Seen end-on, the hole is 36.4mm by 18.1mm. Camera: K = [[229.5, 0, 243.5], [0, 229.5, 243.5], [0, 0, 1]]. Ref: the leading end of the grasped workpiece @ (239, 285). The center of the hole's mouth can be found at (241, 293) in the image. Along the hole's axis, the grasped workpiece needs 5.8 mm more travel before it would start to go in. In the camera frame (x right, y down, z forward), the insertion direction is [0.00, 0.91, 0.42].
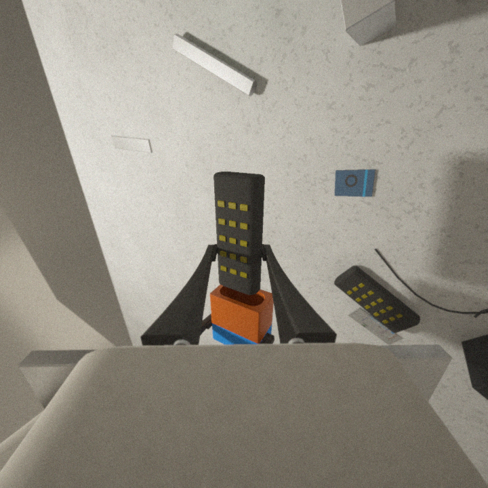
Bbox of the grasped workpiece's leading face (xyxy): [221, 277, 258, 294]
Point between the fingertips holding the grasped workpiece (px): (239, 246)
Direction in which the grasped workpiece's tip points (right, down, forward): [0.00, 0.91, 0.42]
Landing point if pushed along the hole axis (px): (239, 292)
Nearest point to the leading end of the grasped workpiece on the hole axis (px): (241, 287)
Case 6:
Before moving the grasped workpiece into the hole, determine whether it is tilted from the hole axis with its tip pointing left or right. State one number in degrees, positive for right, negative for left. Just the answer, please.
0
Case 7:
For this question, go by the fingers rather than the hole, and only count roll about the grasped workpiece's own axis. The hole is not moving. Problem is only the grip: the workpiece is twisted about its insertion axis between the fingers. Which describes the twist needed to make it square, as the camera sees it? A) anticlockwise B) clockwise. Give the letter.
A
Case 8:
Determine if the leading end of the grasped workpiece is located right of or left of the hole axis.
Left
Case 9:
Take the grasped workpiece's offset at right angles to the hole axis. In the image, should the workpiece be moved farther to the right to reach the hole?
Yes
